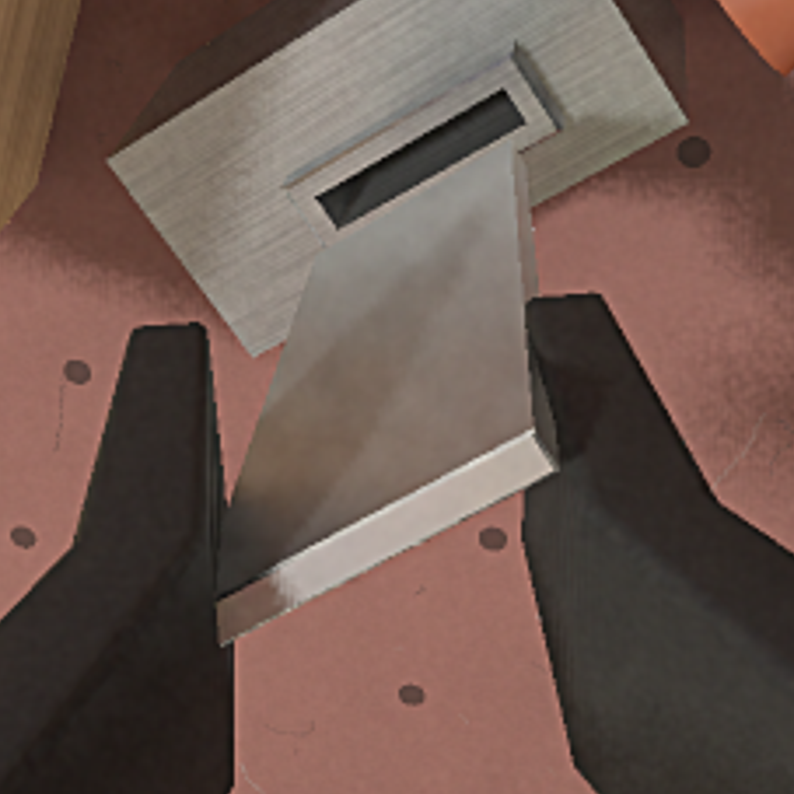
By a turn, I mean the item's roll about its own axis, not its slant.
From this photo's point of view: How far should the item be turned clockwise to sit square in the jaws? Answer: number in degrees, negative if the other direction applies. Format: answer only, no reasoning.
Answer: +28
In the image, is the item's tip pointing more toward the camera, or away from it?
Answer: away
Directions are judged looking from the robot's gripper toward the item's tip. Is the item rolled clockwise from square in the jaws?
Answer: no
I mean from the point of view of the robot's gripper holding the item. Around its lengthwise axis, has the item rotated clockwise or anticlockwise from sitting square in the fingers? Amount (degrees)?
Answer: anticlockwise, 28 deg
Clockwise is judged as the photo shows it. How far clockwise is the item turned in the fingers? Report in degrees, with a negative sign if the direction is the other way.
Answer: -28
